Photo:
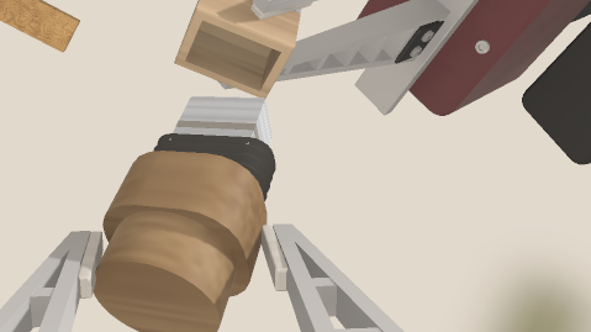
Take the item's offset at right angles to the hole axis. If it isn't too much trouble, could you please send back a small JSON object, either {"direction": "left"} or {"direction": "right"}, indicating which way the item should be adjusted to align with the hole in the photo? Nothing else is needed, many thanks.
{"direction": "left"}

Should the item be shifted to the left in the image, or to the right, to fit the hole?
It should be shifted to the left.

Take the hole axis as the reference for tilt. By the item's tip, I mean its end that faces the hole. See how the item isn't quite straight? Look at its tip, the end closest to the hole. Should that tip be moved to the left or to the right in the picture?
Left

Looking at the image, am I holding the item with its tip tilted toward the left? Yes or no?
No

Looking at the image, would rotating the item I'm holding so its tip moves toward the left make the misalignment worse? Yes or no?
No

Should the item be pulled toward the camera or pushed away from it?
pulled

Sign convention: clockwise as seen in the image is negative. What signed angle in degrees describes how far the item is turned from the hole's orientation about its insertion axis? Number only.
32

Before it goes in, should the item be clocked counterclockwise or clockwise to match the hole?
clockwise

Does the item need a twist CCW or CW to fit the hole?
It needs a 32° twist CW.

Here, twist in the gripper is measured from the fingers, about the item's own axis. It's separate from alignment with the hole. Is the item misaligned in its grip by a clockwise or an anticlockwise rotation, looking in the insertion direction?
Anticlockwise

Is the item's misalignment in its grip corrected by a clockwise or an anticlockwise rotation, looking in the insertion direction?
Clockwise
